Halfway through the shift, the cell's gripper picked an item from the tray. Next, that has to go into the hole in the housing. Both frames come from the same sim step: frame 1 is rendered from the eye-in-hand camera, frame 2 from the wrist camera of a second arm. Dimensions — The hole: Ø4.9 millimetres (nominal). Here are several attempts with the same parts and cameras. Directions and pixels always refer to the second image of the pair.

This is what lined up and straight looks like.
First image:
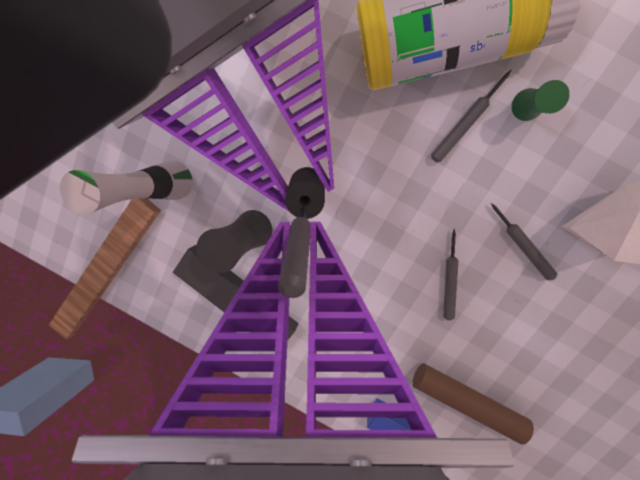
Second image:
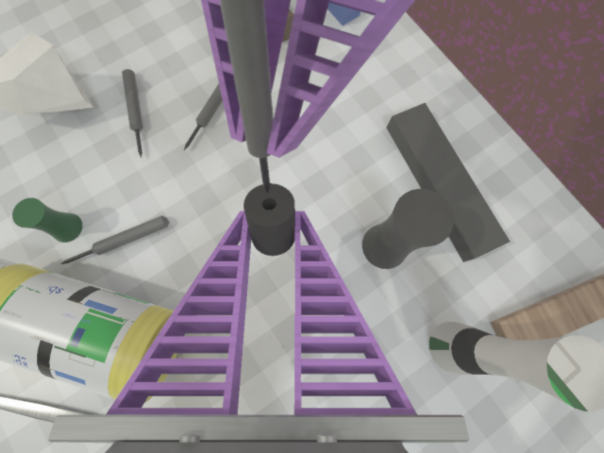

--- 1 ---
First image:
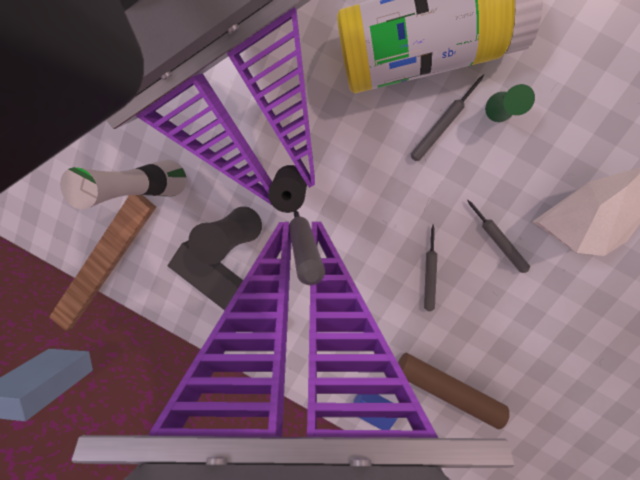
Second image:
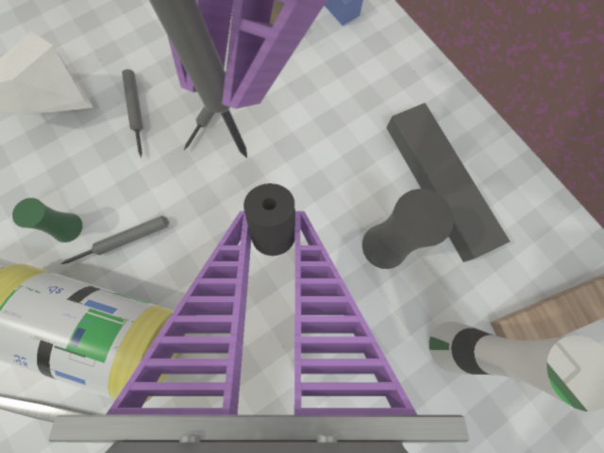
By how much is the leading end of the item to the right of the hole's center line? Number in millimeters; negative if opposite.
-5
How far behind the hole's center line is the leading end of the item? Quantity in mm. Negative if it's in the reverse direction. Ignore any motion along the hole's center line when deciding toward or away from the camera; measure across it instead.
4
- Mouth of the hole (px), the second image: (269, 204)
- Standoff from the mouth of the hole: 20 mm

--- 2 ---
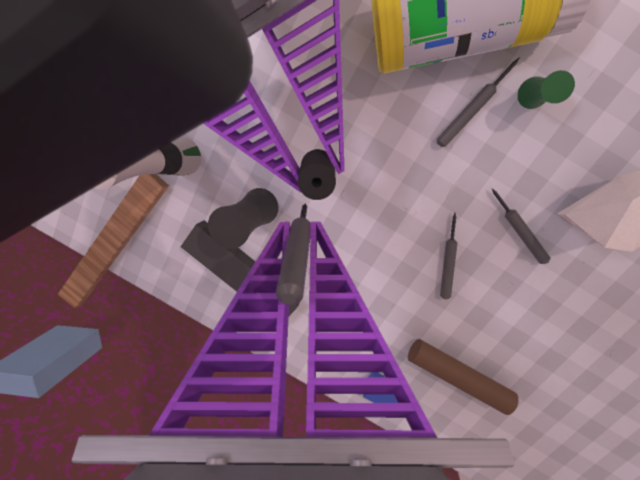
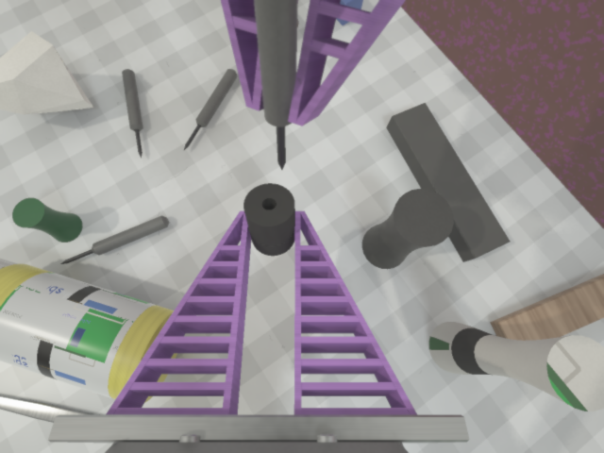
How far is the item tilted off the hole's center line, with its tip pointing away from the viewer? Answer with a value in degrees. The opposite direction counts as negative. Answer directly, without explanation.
1
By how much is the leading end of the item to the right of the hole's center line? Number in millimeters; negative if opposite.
5
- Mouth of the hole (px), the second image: (269, 204)
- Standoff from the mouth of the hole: 18 mm

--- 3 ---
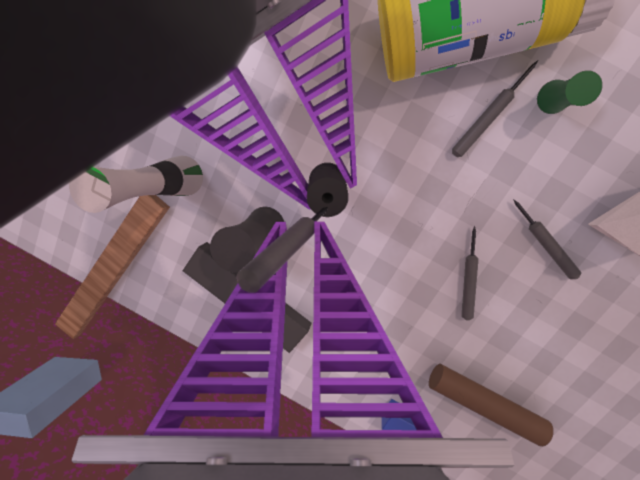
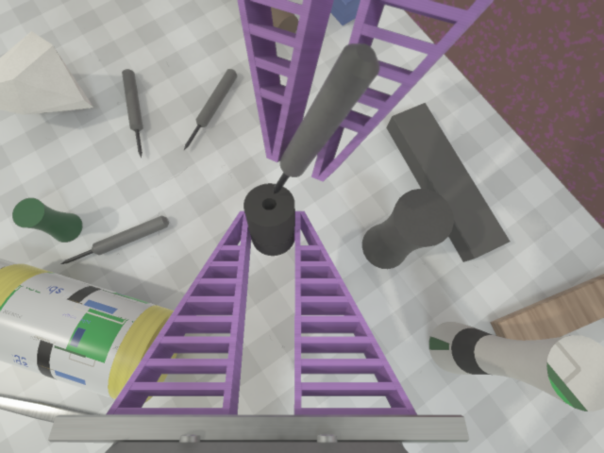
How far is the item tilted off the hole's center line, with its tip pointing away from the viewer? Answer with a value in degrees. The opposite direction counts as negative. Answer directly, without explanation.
14
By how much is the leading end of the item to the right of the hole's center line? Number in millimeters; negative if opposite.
2
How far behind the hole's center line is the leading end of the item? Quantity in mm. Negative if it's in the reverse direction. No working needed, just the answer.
3
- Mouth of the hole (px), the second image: (269, 204)
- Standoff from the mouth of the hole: 2 mm

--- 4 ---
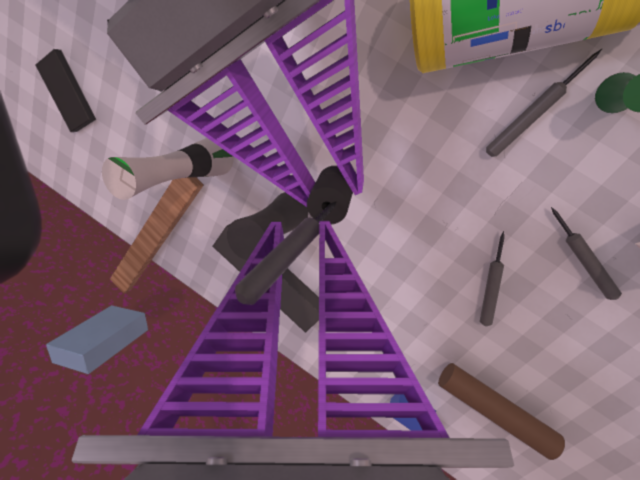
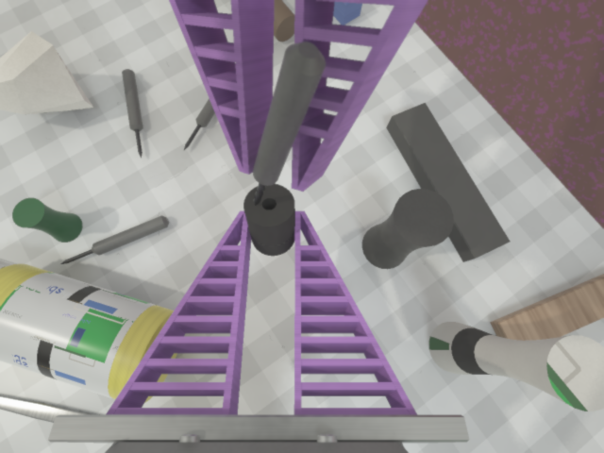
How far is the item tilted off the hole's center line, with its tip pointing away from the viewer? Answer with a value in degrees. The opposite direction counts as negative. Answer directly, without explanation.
10
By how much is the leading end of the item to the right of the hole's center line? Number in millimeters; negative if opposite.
-5
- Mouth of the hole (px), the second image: (269, 204)
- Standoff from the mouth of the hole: 0 mm
